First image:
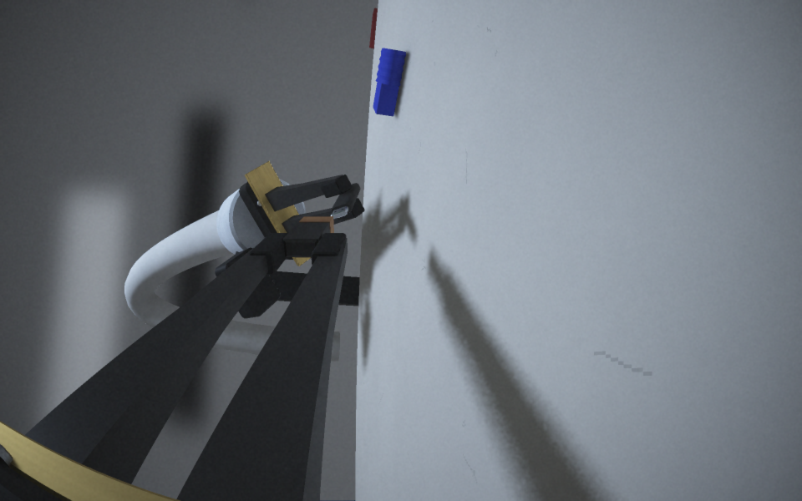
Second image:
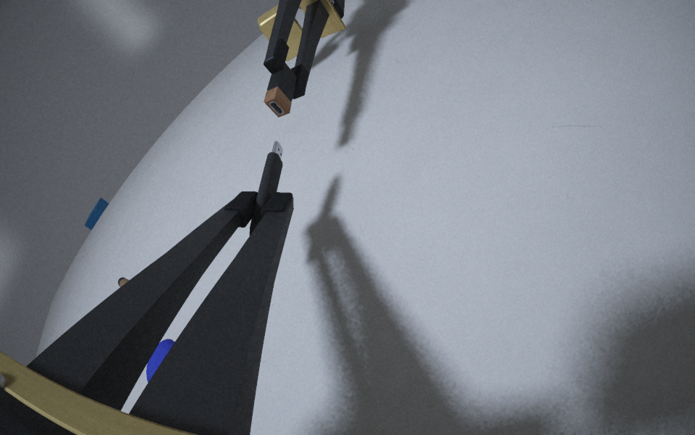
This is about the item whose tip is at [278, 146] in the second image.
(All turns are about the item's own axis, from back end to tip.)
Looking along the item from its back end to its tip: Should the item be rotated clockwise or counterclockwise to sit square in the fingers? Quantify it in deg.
Clockwise, 7°
